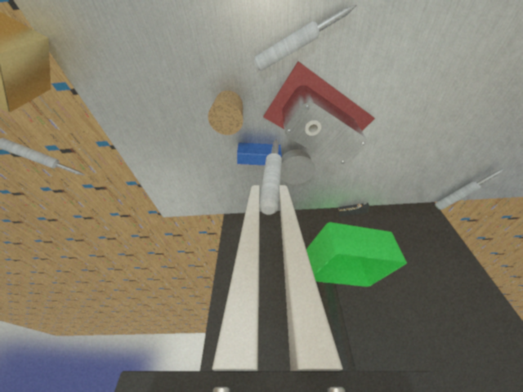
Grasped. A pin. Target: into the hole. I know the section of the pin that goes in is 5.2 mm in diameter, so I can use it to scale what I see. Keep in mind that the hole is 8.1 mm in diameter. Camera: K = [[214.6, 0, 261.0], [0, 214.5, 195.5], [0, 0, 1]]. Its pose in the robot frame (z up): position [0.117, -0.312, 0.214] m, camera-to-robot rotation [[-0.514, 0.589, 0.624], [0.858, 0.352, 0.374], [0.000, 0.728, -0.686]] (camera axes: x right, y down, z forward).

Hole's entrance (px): [313, 128]
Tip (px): [276, 139]
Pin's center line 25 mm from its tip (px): [274, 155]
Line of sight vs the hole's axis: 32°
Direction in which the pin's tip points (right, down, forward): [0.11, -0.71, 0.70]
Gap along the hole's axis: 5.3 mm
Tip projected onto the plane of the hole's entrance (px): [276, 135]

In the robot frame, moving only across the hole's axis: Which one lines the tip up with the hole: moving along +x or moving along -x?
-x

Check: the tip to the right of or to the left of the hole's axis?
Left

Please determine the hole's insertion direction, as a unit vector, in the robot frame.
[0.00, 0.00, -1.00]

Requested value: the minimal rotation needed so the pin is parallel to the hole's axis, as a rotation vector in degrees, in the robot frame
[-6, -2, 0]

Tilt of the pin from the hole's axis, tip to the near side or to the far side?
Far side

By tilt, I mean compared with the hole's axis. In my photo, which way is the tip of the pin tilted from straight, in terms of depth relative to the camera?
Away from the camera

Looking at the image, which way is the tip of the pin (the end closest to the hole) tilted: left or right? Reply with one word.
right
